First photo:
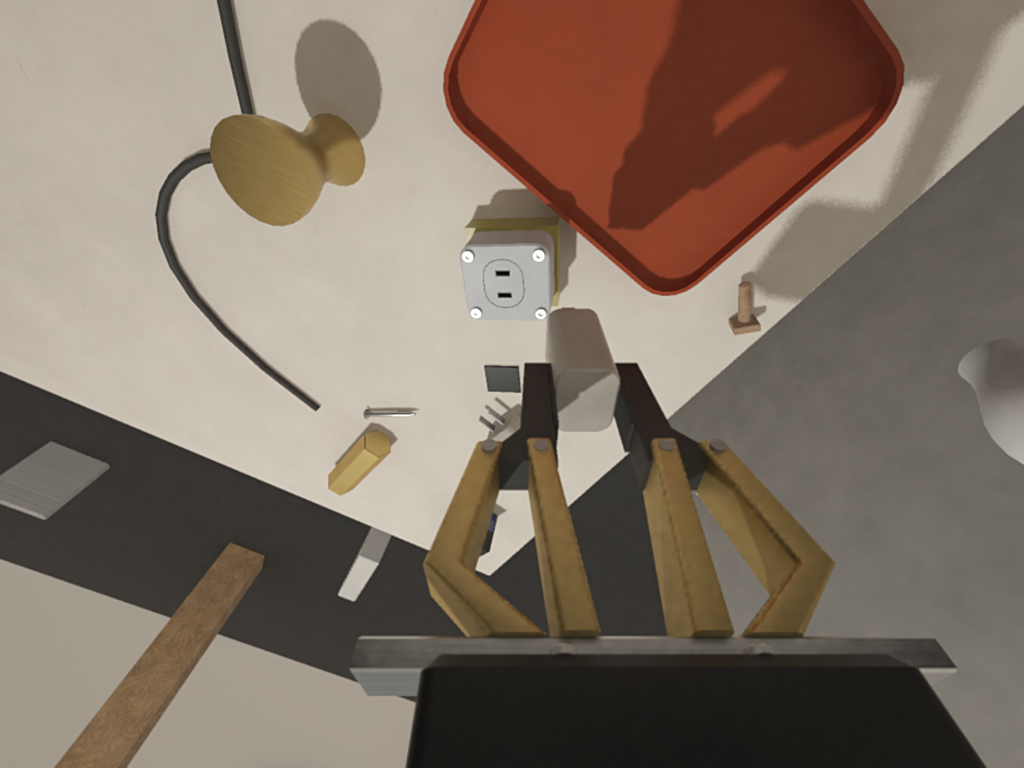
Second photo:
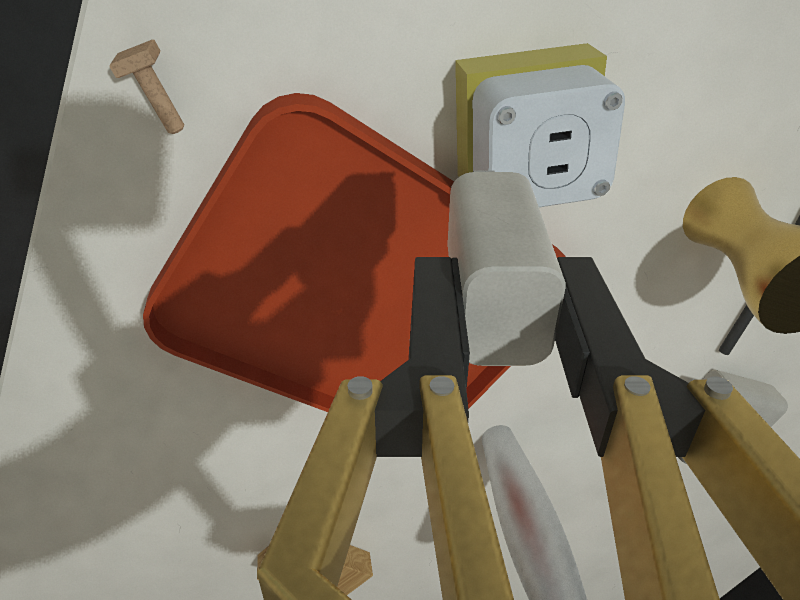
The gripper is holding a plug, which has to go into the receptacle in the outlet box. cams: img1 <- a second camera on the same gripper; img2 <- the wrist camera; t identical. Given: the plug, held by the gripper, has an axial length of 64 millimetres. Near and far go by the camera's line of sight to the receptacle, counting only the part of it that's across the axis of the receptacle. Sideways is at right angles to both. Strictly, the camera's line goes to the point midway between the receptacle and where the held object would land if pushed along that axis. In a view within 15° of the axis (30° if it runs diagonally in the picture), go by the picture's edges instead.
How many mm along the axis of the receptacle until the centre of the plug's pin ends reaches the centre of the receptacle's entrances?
29.6 mm
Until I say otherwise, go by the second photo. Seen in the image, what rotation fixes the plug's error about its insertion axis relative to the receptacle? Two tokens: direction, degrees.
anticlockwise 4
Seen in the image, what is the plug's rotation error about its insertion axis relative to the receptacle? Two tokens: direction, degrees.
clockwise 4
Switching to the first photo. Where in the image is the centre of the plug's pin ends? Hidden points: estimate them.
x=567, y=320
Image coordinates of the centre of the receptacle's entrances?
x=503, y=284
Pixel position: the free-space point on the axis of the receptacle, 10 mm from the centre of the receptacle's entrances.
x=500, y=292
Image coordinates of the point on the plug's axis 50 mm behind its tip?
x=580, y=381
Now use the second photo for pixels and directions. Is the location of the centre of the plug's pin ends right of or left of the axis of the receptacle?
Left
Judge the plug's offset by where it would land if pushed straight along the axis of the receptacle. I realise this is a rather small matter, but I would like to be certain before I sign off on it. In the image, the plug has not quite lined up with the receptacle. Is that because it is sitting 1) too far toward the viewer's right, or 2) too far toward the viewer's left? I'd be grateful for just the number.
2
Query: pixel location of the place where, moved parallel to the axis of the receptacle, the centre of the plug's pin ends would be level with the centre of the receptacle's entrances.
x=459, y=152
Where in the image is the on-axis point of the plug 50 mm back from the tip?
x=502, y=286
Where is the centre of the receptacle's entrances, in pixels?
x=559, y=153
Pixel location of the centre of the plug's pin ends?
x=482, y=191
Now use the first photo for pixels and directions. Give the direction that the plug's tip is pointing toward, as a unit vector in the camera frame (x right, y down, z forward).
[0.00, -0.61, 0.79]
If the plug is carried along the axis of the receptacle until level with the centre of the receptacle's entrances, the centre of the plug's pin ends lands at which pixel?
x=570, y=294
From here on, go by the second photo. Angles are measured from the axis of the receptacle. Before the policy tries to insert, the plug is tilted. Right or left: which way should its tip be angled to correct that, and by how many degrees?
Left, 8 degrees
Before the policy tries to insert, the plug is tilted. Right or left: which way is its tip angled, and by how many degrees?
Right, 8 degrees
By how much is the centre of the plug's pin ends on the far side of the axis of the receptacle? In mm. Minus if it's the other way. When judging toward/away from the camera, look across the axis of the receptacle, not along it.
-25.3
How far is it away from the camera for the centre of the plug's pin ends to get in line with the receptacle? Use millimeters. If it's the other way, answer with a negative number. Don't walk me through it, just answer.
25.3
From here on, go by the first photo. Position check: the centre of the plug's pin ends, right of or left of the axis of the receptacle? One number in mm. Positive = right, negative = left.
36.6
